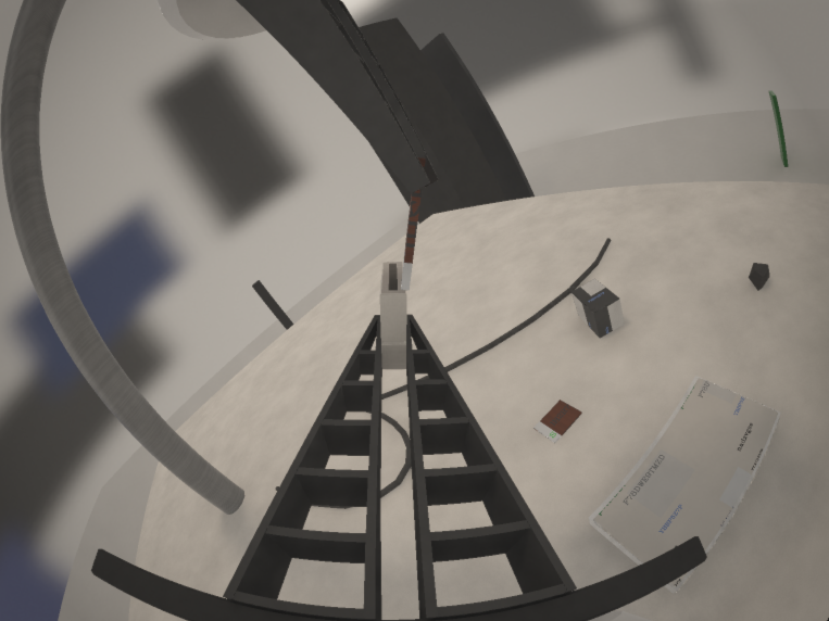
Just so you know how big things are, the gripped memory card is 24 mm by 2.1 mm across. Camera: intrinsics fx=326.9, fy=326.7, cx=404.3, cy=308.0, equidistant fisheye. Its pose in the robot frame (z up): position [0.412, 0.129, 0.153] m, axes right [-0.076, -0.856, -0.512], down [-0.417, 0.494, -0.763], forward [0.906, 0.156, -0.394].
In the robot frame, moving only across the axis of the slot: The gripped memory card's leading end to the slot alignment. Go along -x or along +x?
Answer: +x
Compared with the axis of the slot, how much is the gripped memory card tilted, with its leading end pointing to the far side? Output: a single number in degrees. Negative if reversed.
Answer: 0
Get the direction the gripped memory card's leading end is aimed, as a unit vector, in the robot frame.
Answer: [0.00, 0.61, -0.80]
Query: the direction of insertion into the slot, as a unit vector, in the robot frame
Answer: [0.00, 0.52, -0.86]
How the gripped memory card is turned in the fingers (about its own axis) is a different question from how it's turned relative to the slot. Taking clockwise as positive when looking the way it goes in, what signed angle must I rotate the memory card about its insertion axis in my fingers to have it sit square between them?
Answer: 9°
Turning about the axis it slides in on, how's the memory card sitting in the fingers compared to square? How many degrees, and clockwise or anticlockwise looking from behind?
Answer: 9 degrees anticlockwise
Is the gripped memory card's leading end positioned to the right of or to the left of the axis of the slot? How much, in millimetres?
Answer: 3.6 mm right
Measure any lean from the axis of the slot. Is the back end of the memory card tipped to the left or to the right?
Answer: right
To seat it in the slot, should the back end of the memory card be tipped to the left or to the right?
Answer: left
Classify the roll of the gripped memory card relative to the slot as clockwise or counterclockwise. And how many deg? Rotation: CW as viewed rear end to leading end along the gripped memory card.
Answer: 3° clockwise
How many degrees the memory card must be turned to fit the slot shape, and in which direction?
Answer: 3° counterclockwise
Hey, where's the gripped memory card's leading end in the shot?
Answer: [405, 275]
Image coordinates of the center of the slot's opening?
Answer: [393, 275]
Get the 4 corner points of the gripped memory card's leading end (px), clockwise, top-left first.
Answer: [403, 263], [409, 263], [409, 291], [400, 290]
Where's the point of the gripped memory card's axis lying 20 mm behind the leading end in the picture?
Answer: [414, 204]
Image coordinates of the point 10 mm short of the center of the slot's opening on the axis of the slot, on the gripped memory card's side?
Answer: [392, 241]
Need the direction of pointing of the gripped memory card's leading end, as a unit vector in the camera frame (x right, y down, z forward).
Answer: [-0.11, 0.91, 0.41]
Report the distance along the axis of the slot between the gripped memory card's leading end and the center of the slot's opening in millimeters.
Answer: 1.1 mm
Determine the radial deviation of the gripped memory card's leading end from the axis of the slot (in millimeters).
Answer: 5.0
